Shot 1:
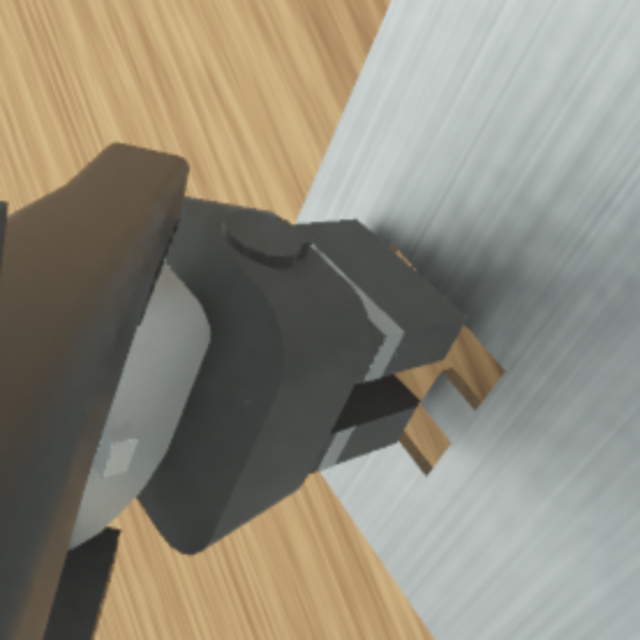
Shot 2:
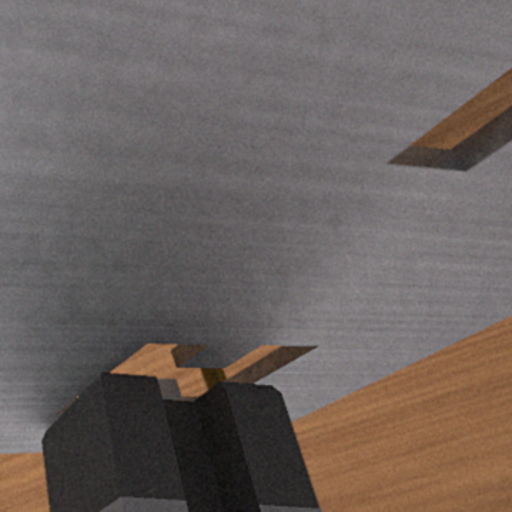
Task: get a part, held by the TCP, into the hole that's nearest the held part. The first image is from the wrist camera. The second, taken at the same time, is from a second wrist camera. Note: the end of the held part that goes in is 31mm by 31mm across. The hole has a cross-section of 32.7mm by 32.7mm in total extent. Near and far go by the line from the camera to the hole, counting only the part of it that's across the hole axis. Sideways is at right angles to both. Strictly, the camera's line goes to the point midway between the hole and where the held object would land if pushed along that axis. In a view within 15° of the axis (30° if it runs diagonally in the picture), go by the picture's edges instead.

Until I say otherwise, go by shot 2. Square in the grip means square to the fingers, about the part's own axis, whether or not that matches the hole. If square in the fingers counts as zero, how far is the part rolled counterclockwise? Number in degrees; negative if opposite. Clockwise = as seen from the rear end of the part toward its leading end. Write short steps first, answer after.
Across its leading end, its midline runs from [71, 404] to [228, 415]
Square in the fingers, that would run from [67, 410] to [234, 409]
So it's rolled about 11° clockwise
So: -11
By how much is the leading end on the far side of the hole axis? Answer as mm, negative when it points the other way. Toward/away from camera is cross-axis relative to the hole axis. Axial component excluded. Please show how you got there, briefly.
Shot 2: leading end at [150, 409], hole at [179, 382]
Shot 1: leading end at [381, 329], hole at [409, 361]
Let g be the gap along the axis, d the offset away from shot 2's camera, and s the offset to the right in shot 2
s ≈ -6.1 mm
In shot 2 it looks 3.4 mm out along the axis: 0.96 g + 0.27 d + 0.01 s = 3.4
In shot 1 it looks -7.6 mm across the axis (down is positive): -0.42 d + 0.91 s = -7.6
Solving: g = 2.2 mm, d = 4.9 mm
So: 4.9
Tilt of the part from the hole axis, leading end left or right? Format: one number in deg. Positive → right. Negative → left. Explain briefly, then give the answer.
Leading end at [150, 409]
10 mm back along its center line: [163, 470]
If it were straight, that would be at [169, 470]
The difference has a component of 5.7 px left
At about 6.04 px/mm, that's 5.7 / 6.04 = 0.9 mm
Its rear end leans asin(0.9 / 10) = 5° that way, so its leading end points right
So: 5
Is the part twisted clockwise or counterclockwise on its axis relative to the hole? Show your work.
Across its leading end, its midline runs from [71, 404] to [228, 415]
Matched to the hole, that would run from [75, 400] to [222, 418]
So it's rolled about 7° counterclockwise
So: counterclockwise
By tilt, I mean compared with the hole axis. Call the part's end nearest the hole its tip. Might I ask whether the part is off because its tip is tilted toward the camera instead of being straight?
No
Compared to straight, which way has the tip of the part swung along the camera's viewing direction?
Away from the camera
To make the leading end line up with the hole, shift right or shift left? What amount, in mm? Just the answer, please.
right, 6.1 mm
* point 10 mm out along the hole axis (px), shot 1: [371, 374]
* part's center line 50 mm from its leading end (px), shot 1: [166, 375]
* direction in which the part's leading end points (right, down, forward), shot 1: [0.73, -0.08, 0.67]
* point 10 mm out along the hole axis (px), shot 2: [200, 443]
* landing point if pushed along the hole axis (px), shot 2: [146, 397]
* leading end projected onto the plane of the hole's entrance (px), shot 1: [389, 326]
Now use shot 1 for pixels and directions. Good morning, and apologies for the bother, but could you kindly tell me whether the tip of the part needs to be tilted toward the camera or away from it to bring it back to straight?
Toward
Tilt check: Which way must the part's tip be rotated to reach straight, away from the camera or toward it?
The tip must be rotated 6° toward the camera.
